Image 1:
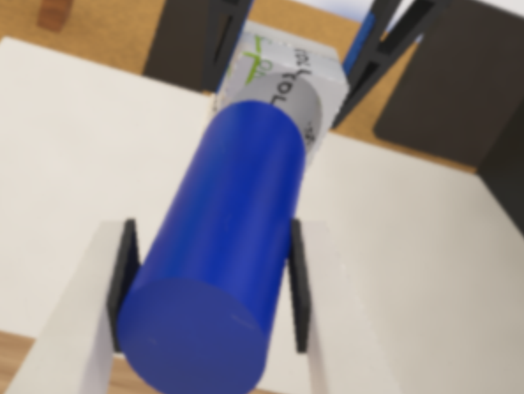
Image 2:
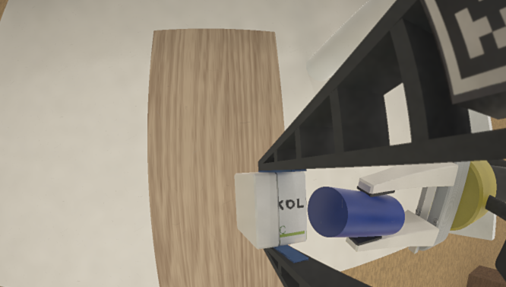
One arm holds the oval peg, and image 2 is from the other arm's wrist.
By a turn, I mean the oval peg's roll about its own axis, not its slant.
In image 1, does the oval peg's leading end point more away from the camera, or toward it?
Away

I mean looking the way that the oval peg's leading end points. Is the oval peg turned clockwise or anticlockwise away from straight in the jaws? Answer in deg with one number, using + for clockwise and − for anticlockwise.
8.6

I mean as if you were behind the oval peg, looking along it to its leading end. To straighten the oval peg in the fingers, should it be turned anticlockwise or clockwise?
Anticlockwise

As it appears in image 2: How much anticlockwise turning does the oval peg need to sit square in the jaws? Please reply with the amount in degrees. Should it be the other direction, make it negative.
-8.6

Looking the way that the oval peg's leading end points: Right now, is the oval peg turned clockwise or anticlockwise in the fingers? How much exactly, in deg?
Clockwise, 8.6 degrees

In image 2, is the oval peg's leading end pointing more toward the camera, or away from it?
Toward
